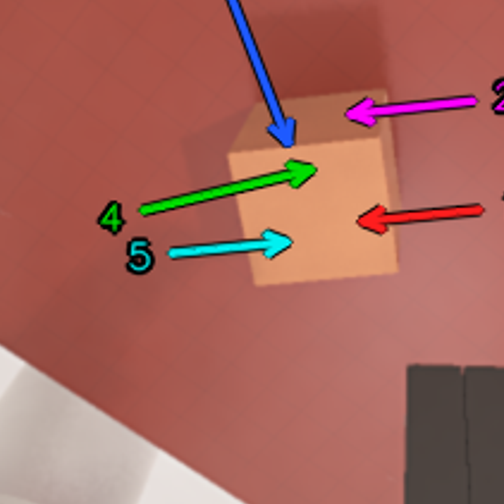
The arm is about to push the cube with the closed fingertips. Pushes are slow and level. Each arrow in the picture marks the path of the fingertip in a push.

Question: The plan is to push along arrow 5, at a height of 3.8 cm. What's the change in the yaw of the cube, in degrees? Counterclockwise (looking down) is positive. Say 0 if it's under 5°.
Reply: 19
